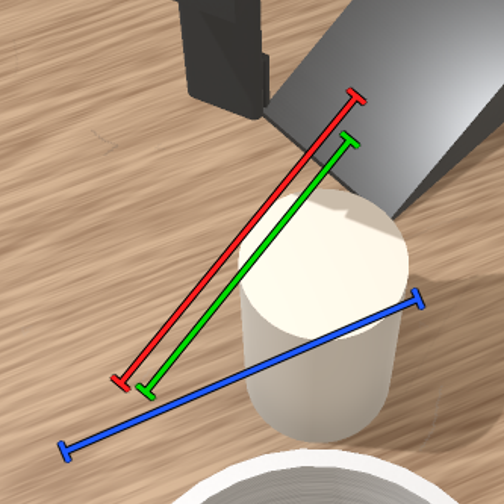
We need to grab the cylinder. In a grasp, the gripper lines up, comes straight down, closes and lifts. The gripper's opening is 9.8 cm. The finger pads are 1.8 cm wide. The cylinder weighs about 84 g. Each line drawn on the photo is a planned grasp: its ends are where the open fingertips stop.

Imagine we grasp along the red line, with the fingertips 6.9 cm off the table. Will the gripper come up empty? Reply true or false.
true
